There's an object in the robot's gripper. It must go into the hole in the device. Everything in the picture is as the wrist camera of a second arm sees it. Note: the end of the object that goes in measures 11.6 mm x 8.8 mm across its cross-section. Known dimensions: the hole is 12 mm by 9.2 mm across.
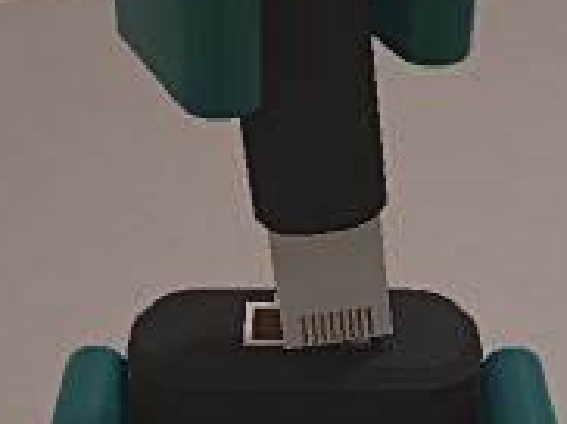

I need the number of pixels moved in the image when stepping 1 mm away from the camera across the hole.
4.7
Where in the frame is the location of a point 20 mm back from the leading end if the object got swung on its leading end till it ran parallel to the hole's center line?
[339, 160]
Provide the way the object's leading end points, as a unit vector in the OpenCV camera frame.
[0.12, 0.85, 0.50]
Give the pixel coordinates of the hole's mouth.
[306, 323]
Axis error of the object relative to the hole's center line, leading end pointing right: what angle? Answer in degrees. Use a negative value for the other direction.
7
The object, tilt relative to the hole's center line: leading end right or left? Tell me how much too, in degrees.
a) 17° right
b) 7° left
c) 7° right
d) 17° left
c
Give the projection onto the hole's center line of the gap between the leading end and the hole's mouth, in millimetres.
1.1
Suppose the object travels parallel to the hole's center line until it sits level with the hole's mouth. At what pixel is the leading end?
[336, 335]
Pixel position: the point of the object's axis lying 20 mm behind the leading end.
[314, 160]
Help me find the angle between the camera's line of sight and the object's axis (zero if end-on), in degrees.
59
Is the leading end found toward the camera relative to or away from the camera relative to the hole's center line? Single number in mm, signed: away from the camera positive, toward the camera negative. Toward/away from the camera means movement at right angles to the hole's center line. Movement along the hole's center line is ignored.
-2.5
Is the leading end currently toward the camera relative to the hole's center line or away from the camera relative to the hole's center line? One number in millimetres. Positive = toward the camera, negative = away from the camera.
2.5
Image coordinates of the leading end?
[336, 327]
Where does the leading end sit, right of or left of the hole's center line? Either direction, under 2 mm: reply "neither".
Right
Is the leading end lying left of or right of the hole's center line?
Right
